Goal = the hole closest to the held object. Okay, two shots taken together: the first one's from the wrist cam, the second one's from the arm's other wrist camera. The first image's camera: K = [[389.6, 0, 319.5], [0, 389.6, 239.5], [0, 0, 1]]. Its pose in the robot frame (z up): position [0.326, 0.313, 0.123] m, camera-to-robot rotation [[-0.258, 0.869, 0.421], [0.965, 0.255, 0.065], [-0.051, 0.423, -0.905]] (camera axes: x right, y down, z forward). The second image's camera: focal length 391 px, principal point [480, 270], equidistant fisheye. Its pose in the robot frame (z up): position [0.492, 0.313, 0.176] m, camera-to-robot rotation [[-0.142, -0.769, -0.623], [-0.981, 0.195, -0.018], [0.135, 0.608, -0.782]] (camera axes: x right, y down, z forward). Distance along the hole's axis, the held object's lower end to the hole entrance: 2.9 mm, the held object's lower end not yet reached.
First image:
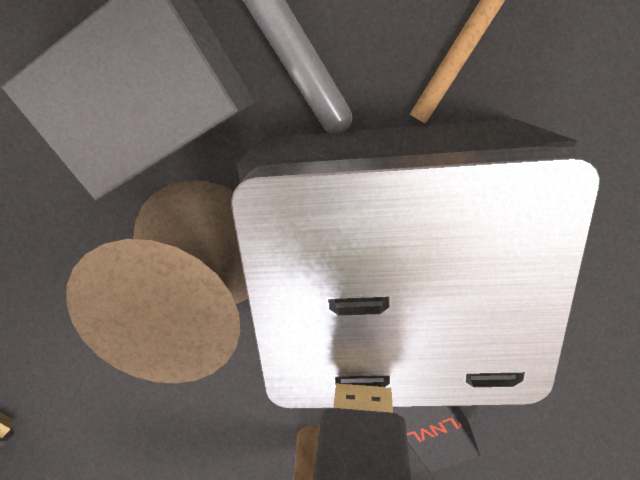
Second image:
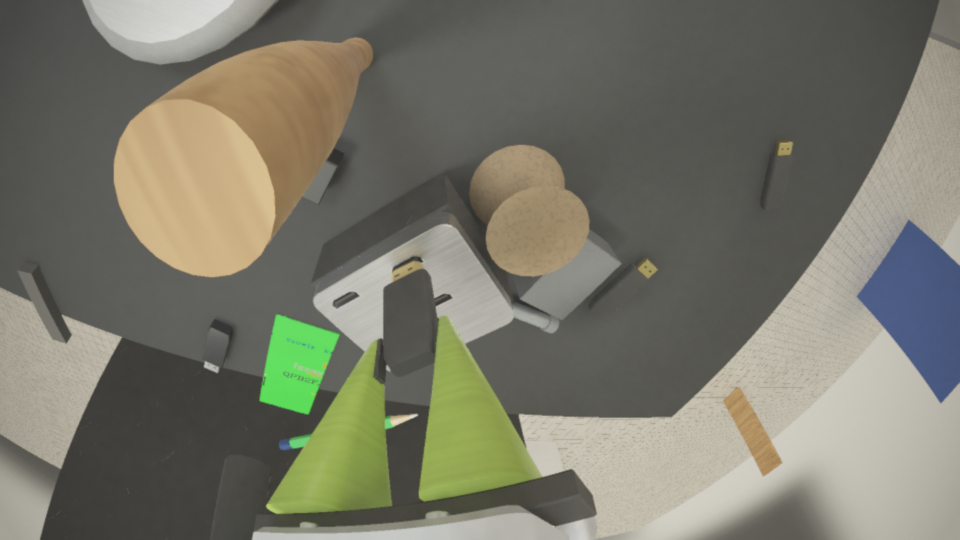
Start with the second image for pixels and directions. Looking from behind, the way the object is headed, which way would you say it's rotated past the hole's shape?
Clockwise.
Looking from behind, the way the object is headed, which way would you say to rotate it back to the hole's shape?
Counterclockwise.
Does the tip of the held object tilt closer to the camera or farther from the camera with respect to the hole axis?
farther
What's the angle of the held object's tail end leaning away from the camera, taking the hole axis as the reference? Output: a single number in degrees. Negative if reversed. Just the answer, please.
-1.8
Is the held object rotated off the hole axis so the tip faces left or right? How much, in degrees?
left, 3.0°
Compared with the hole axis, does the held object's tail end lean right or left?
right
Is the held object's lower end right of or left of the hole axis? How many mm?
0.0 mm
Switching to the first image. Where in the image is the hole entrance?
[362, 382]
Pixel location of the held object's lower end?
[363, 391]
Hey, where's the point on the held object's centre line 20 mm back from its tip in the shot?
[361, 465]
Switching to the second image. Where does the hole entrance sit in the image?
[406, 265]
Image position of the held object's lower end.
[405, 269]
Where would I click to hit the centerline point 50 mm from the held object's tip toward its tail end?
[413, 364]
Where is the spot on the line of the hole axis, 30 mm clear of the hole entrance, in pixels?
[405, 316]
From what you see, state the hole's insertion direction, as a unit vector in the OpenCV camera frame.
[-0.14, -0.61, 0.78]
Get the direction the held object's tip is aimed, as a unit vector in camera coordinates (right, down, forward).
[-0.19, -0.58, 0.79]
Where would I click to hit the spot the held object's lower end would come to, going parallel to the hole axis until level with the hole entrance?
[406, 265]
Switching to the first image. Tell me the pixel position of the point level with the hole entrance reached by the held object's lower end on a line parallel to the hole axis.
[362, 382]
